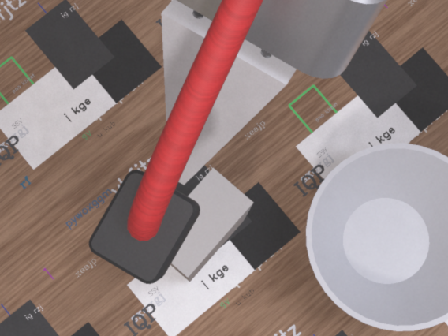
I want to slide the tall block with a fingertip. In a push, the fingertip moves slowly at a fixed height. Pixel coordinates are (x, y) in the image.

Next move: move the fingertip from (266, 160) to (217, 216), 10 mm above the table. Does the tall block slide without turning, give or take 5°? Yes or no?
Yes
